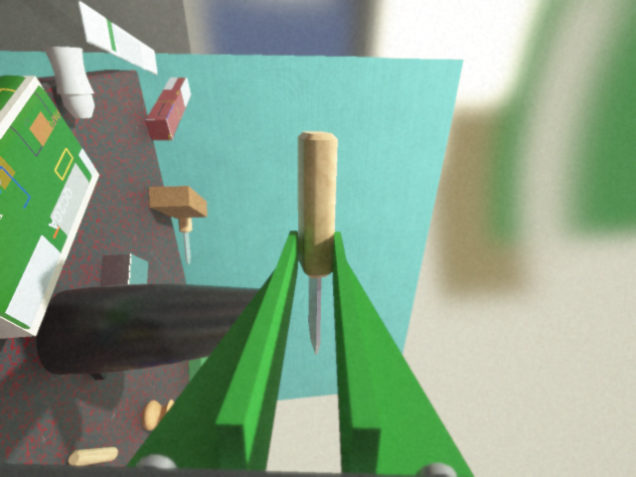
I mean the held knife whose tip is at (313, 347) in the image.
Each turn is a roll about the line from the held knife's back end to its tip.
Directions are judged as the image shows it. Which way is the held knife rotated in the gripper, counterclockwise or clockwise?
counterclockwise

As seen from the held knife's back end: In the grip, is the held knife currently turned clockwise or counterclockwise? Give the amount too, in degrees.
counterclockwise, 14°

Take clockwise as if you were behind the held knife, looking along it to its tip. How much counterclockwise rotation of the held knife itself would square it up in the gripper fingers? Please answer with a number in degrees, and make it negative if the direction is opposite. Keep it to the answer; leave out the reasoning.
-14
